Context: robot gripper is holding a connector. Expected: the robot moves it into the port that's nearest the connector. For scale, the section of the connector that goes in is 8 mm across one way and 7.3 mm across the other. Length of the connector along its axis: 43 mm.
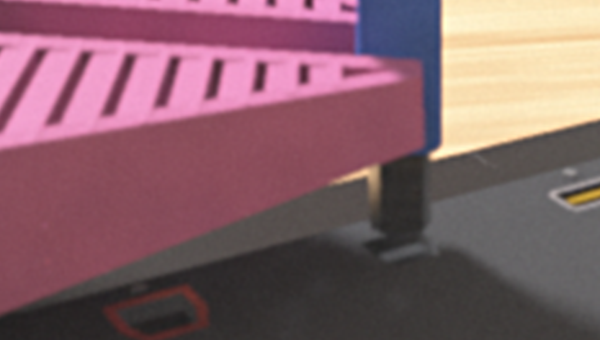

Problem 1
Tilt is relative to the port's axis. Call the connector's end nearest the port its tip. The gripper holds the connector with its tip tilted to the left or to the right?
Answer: The tip is tilted to the right.
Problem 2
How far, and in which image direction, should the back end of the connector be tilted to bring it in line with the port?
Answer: 2° to the right
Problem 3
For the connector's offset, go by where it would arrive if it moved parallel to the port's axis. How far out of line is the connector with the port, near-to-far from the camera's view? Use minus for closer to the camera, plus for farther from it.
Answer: +1.5 mm
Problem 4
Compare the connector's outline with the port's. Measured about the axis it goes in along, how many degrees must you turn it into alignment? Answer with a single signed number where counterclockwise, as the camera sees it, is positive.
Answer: +29 degrees
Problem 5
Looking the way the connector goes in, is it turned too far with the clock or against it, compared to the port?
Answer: With it
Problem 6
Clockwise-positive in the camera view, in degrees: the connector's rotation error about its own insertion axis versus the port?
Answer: 29°
